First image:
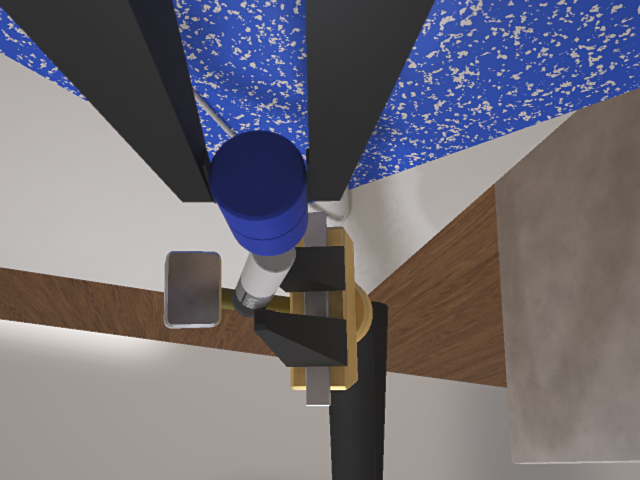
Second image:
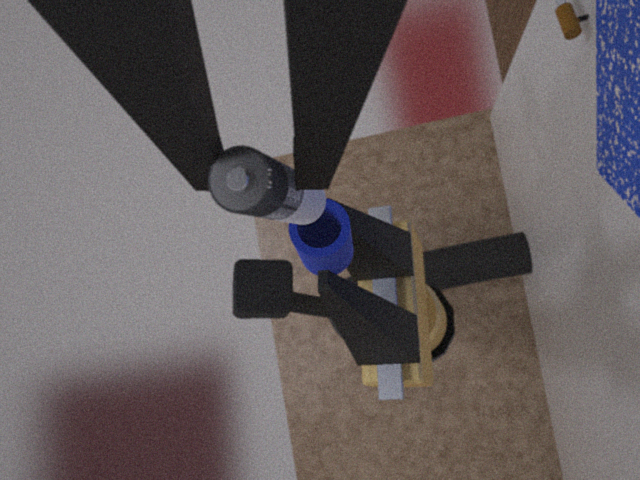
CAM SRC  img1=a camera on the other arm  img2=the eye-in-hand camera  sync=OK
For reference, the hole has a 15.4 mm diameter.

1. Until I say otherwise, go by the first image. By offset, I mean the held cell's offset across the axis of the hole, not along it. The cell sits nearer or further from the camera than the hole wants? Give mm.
Nearer, 2.0 mm.
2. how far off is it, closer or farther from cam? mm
closer, 2.0 mm
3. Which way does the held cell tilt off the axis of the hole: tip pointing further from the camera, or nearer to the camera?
further
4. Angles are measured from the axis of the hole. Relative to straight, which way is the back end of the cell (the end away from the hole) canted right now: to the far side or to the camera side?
Camera side
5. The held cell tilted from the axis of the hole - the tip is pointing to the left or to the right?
right
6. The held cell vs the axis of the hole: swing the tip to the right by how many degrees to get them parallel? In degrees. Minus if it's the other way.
-17
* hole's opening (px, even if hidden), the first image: [269, 218]
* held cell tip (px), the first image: [274, 251]
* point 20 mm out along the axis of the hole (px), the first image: [274, 238]
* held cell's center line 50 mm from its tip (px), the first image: [249, 300]
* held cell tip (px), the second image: [302, 200]
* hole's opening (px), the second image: [319, 226]
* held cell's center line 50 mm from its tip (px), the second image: [238, 179]
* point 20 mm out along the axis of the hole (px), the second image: [312, 206]
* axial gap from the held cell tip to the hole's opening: 26.6 mm
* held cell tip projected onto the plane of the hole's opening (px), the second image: [312, 228]
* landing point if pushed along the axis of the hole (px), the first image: [266, 226]
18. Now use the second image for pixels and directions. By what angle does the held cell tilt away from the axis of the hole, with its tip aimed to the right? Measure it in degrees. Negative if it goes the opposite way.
13
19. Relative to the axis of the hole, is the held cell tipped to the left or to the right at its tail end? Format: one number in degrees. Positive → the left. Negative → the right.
13
